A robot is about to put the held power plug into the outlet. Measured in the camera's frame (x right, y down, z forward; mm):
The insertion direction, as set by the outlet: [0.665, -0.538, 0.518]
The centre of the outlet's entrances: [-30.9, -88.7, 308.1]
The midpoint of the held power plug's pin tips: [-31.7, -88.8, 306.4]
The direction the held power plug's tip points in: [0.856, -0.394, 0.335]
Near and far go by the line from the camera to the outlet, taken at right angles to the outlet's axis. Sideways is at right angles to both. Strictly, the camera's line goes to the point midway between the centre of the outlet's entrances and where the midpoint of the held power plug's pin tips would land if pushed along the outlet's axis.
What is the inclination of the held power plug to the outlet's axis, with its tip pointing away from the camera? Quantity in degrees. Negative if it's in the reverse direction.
-15
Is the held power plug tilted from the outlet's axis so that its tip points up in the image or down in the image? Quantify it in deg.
down, 9°
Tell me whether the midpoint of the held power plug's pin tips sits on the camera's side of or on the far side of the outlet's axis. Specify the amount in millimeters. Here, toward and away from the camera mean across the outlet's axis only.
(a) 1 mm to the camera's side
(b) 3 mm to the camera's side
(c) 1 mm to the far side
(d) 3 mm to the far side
a
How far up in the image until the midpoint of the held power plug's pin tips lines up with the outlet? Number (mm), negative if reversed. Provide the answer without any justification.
-1
